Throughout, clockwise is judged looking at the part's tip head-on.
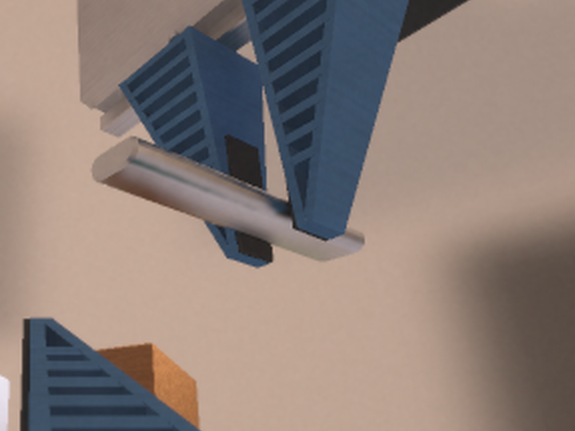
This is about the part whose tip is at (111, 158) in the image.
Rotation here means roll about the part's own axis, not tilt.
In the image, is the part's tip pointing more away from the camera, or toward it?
Toward
